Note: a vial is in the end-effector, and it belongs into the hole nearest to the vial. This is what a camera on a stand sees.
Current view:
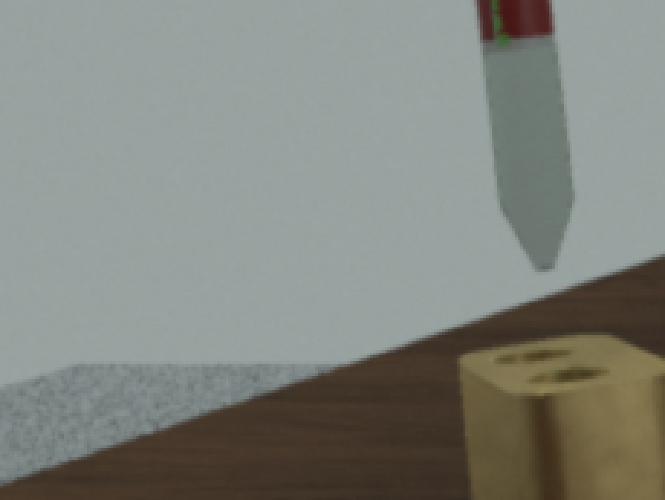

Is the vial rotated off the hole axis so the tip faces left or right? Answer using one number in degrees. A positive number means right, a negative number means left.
1
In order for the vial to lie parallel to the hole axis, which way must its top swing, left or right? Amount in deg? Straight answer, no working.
Right, 1 deg
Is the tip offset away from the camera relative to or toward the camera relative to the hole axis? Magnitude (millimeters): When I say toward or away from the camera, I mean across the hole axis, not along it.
Unclear from this view: somewhere between 6.0 mm toward and 10.0 mm away. I'd look again from closer, or from another side.
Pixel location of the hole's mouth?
(568, 373)
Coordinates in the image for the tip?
(544, 268)
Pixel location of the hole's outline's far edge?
(567, 365)
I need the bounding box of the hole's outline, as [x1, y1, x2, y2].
[525, 364, 610, 382]
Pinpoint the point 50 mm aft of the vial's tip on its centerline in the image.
(520, 57)
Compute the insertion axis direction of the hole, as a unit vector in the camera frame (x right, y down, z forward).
[0.10, 0.99, 0.02]
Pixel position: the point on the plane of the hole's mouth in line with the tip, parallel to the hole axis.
(556, 377)
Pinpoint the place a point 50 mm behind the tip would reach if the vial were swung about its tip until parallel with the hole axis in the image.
(523, 57)
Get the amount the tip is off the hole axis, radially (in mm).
4.4 mm
